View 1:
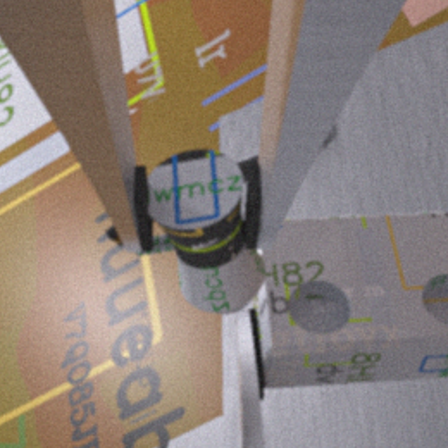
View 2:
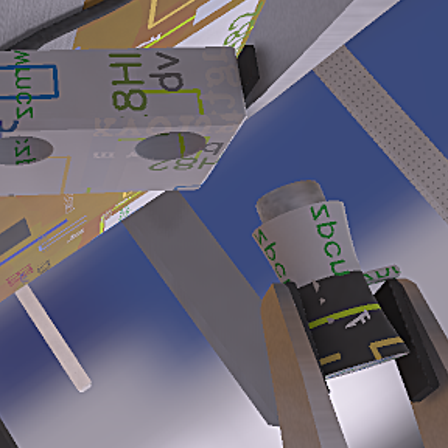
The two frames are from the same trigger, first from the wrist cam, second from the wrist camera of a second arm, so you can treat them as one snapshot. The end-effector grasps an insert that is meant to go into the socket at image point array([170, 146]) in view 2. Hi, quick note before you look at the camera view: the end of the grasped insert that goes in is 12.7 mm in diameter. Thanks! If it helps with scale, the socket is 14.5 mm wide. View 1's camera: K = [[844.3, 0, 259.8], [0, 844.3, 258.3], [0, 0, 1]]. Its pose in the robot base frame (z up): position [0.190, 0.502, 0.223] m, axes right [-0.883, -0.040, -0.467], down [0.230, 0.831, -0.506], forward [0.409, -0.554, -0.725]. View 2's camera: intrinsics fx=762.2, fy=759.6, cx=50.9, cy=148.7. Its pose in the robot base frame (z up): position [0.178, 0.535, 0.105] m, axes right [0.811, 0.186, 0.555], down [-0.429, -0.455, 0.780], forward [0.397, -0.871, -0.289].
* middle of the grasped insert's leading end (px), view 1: (227, 289)
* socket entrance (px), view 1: (319, 306)
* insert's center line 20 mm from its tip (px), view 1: (208, 234)
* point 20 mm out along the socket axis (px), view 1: (329, 253)
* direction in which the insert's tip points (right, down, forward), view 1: [0.14, 0.55, 0.82]
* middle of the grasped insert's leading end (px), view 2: (286, 193)
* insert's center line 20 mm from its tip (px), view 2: (326, 291)
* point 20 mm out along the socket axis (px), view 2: (182, 241)
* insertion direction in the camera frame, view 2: [-0.06, -0.91, 0.40]
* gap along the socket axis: 12 mm
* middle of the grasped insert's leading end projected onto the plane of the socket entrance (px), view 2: (275, 139)
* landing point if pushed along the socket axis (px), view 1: (226, 319)
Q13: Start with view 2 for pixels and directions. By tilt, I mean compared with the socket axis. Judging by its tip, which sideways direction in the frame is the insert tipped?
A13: Left
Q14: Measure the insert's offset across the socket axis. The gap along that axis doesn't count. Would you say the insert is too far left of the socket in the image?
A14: No
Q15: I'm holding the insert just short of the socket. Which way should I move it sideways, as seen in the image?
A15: Left.
